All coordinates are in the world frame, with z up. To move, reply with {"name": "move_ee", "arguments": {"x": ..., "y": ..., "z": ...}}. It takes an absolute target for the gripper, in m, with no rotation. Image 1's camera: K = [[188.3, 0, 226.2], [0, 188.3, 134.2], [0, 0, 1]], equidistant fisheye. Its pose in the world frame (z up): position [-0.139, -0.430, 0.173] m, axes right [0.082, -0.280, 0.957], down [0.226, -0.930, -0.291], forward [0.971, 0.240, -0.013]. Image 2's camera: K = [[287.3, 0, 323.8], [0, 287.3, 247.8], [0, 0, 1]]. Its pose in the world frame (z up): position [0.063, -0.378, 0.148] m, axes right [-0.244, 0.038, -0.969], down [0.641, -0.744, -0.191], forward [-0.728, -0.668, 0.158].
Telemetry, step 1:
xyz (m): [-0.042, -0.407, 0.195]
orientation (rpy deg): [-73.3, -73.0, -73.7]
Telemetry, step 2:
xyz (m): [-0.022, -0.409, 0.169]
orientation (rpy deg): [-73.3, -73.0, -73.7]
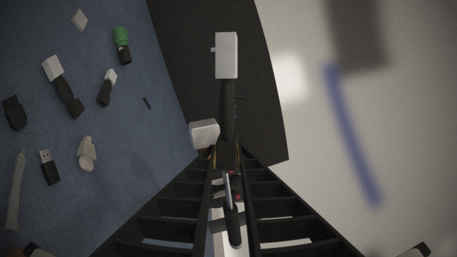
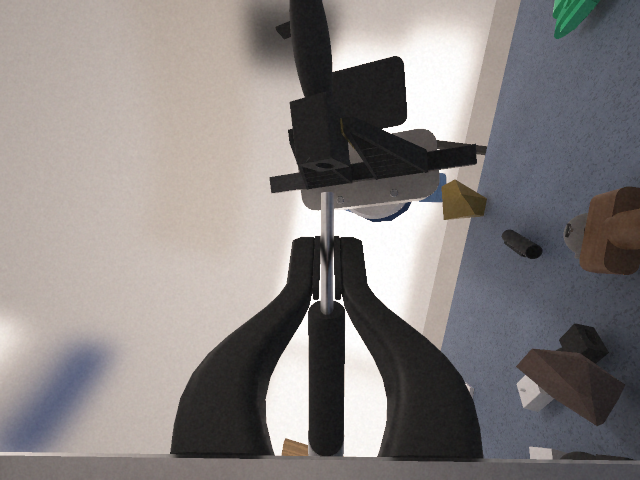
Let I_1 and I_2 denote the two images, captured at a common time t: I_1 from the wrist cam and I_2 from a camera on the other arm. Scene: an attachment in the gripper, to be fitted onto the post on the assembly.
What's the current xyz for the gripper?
[-0.022, -0.409, 0.169]
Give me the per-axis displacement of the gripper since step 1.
[0.020, -0.002, -0.026]
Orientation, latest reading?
[-73.3, -73.0, -73.7]
